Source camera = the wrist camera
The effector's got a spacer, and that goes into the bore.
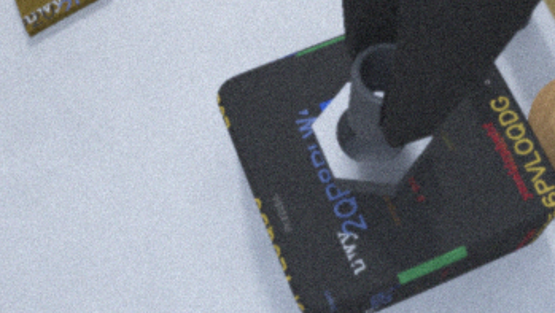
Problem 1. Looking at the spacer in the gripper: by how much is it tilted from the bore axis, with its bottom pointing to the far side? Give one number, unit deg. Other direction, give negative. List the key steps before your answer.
Bottom at [379, 115]
20 mm back along its center line: [386, 80]
If it were straight, that would be at [380, 81]
The difference has a component of 1.5 px to the far side
At about 3.41 px/mm, that's 1.5 / 3.41 = 0.4 mm
Its back end leans asin(0.4 / 20) = 1° that way, so its bottom points to the near side
Final answer: -1
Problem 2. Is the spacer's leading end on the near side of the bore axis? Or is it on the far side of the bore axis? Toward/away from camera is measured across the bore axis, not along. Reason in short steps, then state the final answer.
Bottom at [379, 115], bore at [371, 131]
Gap along the axis ≈ 7.4 mm
Pushed straight in, it lands at [379, 125]
Its miss has a component of 5.9 px to the far side
Scale that way ≈ 3.11 px/mm
Offset = 5.9 / 3.11 = 1.9 mm
Final answer: Far side
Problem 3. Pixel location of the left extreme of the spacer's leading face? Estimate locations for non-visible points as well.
[347, 113]
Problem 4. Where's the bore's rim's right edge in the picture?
[407, 132]
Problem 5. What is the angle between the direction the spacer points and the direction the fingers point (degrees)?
1 degree
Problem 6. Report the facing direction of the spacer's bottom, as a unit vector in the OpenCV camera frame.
[-0.01, 0.36, 0.93]
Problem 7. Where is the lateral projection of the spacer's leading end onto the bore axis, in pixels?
[371, 120]
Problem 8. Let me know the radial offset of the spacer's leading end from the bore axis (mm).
2.9 mm
